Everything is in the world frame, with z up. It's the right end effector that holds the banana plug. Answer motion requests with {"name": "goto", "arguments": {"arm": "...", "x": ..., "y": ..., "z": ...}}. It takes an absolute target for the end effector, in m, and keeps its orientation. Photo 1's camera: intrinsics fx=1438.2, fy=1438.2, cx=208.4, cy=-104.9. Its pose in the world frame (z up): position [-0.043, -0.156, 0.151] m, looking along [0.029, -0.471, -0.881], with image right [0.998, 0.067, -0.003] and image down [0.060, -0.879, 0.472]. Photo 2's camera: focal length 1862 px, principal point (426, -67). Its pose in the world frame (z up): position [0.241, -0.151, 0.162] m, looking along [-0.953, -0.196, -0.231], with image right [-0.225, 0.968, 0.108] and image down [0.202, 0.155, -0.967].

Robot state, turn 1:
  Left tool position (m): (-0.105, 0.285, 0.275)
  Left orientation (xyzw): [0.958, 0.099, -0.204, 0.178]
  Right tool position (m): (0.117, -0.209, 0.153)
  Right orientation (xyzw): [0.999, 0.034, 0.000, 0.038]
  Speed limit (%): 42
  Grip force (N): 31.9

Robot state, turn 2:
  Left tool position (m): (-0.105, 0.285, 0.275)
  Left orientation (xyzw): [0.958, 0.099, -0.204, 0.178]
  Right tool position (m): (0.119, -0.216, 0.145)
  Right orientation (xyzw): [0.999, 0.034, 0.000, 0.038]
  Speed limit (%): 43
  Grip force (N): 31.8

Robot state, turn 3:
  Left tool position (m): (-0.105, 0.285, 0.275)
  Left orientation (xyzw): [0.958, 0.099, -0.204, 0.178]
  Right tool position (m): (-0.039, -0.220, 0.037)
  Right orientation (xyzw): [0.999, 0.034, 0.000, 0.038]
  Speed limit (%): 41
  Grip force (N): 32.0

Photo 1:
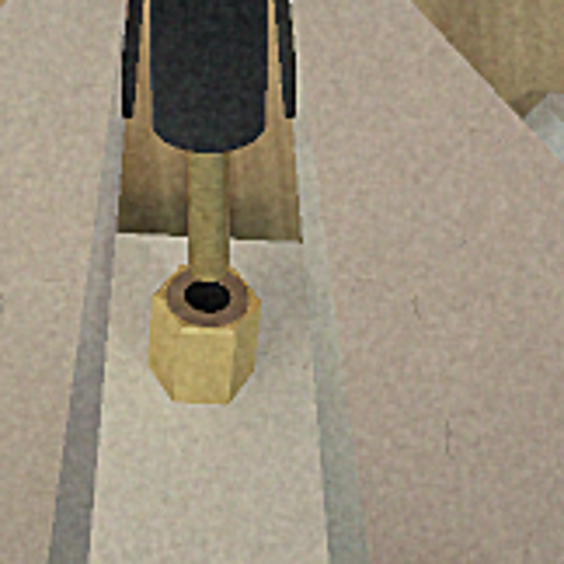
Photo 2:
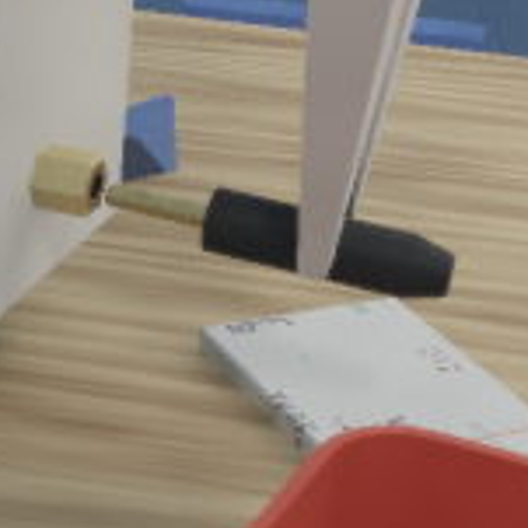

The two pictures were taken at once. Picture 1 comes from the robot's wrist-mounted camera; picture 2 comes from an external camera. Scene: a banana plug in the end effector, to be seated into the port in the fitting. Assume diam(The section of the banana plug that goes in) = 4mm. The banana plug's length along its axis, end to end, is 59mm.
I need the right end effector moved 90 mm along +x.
{"name": "goto", "arguments": {"arm": "right", "x": 0.051, "y": -0.220, "z": 0.037}}
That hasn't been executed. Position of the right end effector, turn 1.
(0.117, -0.209, 0.153)
